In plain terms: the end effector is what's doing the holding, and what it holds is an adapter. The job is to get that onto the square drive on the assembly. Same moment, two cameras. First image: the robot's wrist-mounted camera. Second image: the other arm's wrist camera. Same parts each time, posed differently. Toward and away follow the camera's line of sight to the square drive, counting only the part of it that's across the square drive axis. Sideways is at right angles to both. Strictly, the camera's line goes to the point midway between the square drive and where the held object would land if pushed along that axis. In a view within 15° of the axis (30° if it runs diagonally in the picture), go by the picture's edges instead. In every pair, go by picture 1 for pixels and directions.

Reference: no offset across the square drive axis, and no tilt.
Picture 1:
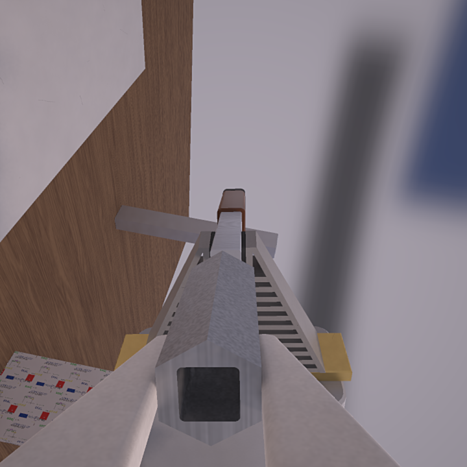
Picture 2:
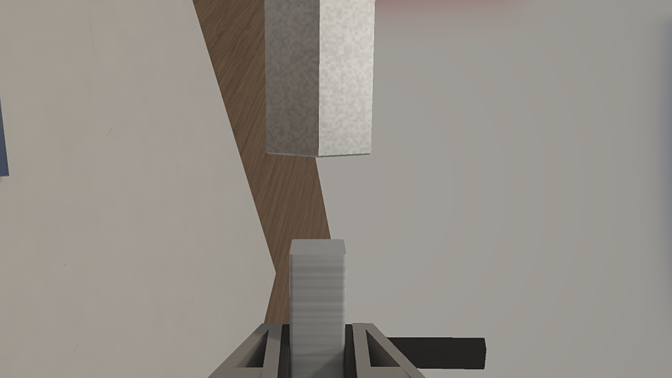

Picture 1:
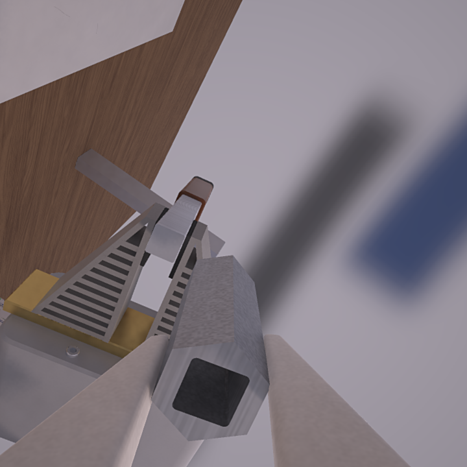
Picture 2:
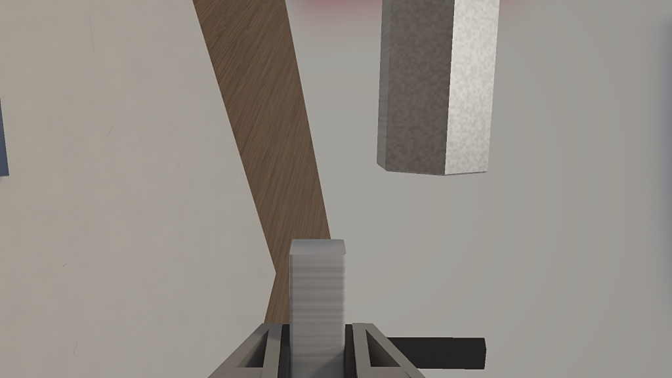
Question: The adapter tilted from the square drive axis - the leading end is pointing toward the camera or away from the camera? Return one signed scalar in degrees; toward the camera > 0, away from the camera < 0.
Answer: -1
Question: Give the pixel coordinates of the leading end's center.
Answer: (219, 286)
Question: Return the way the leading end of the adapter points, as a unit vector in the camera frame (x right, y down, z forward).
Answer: [-0.01, -0.23, 0.97]
